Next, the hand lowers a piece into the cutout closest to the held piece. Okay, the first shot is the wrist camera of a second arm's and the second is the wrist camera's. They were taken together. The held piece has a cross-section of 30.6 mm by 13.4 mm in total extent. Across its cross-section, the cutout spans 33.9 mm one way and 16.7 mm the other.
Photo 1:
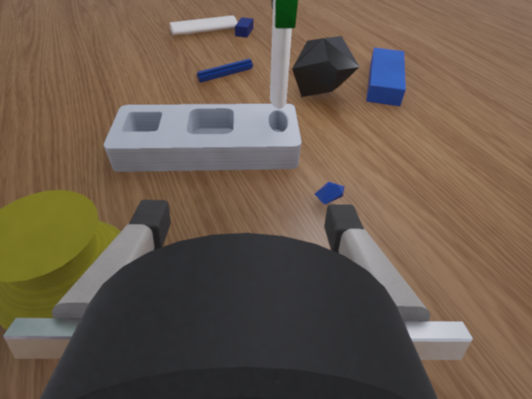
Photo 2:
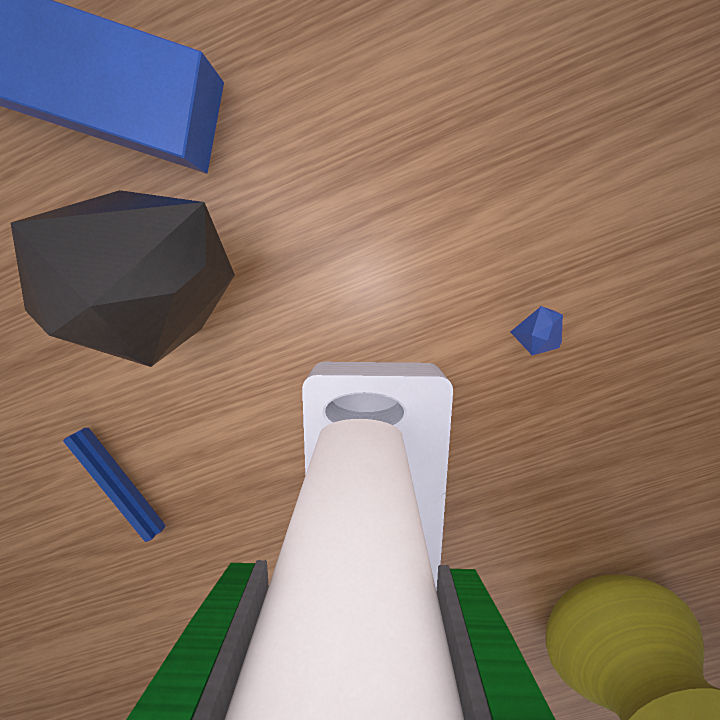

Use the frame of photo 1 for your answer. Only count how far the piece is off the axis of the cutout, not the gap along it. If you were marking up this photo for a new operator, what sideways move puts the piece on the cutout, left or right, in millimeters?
Right, 0.9 mm
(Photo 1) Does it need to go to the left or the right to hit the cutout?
right
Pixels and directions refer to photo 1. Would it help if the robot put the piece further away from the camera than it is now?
No
